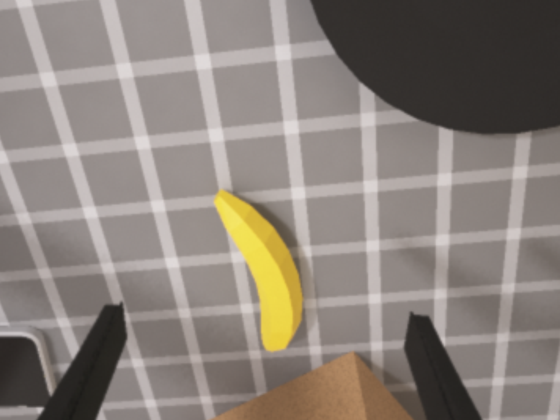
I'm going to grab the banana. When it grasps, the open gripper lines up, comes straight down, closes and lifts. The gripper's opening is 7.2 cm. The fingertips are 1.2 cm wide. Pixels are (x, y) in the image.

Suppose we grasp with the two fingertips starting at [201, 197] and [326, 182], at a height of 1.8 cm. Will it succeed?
No.
